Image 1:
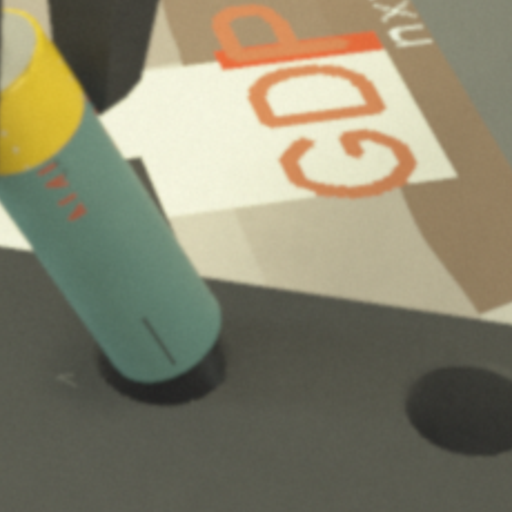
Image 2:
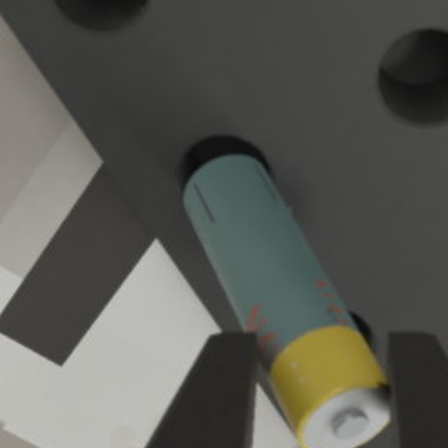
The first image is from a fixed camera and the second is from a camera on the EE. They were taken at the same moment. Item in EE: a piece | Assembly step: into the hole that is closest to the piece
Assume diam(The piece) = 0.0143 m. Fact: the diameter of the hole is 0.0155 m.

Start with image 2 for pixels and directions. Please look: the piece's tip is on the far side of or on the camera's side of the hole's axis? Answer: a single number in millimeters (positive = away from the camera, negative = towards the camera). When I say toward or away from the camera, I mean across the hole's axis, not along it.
-0.7
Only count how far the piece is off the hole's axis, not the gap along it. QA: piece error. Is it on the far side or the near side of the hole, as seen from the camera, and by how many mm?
Near side, 0.7 mm
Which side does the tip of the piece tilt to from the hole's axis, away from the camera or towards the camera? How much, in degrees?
10.5 degrees towards
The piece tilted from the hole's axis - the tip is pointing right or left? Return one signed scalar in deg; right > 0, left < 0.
-25.5
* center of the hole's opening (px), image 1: [162, 357]
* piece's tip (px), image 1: [166, 333]
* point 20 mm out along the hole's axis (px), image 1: [171, 230]
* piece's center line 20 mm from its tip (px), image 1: [97, 231]
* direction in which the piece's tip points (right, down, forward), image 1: [0.42, 0.56, 0.71]
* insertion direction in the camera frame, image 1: [-0.02, 0.73, 0.69]
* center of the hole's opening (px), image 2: [225, 181]
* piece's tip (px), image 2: [225, 189]
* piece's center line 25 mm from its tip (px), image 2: [280, 293]
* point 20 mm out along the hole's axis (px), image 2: [214, 237]
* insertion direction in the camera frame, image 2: [0.00, -0.51, 0.86]
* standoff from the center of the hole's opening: 4.6 mm
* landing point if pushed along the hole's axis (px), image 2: [227, 177]
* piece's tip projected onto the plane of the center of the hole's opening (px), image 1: [163, 362]
